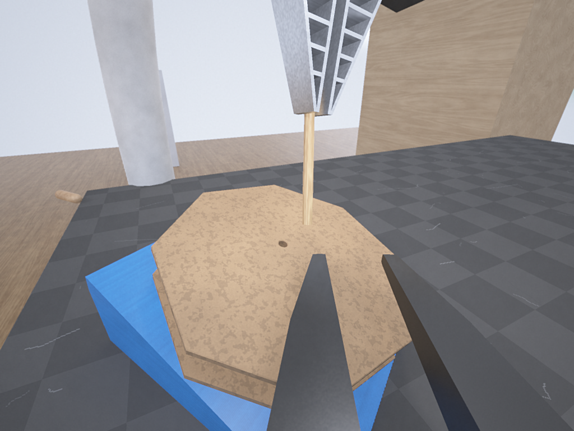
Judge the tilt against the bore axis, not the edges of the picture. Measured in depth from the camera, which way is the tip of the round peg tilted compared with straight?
Toward the camera

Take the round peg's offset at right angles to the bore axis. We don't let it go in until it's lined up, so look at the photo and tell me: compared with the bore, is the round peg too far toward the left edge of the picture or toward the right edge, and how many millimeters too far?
Toward the right edge, 9.2 mm

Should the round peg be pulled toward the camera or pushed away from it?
pushed

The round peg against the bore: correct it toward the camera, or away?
away

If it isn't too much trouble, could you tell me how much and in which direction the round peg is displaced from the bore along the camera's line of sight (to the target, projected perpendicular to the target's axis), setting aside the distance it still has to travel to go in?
10.5 mm toward the camera

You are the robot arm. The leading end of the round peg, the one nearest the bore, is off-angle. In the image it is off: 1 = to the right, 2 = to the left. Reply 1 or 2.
1

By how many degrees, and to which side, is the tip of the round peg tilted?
19° to the right

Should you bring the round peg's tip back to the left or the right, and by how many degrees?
The left, 19°
